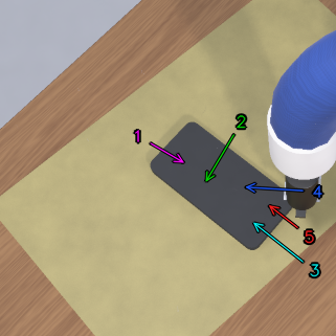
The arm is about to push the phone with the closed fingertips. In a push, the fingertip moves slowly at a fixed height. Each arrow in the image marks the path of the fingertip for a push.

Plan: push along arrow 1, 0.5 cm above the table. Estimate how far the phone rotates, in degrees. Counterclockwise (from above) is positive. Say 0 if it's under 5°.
0
